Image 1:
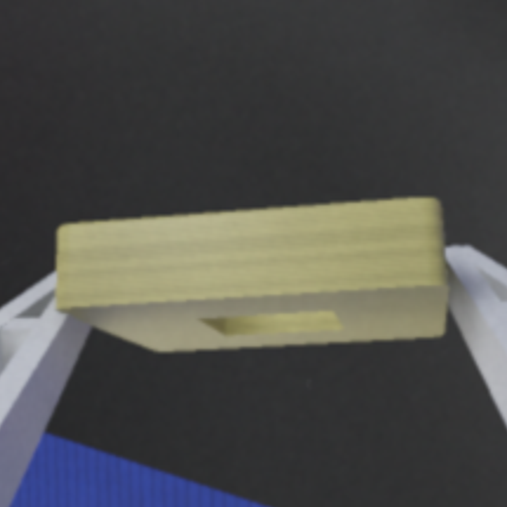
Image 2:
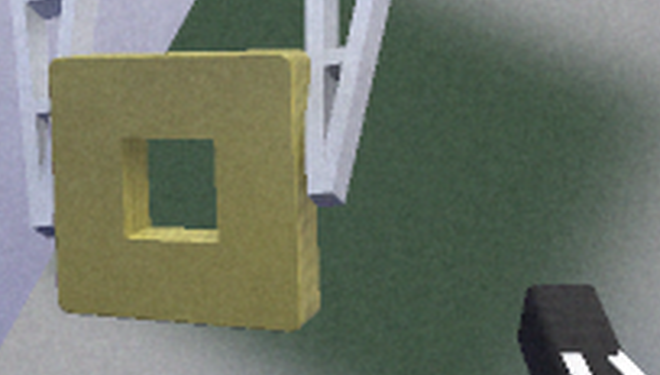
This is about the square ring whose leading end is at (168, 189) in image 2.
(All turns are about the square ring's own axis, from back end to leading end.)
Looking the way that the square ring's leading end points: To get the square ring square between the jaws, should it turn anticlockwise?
No
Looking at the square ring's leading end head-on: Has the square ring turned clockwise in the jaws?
Yes
